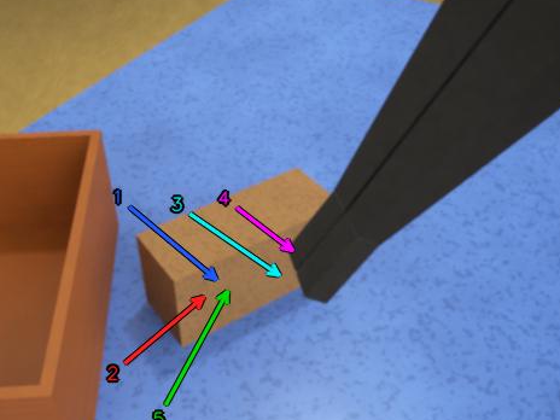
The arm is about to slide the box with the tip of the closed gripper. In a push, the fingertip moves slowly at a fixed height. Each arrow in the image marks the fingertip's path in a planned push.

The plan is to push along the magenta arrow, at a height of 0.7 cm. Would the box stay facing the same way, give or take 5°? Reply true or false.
false
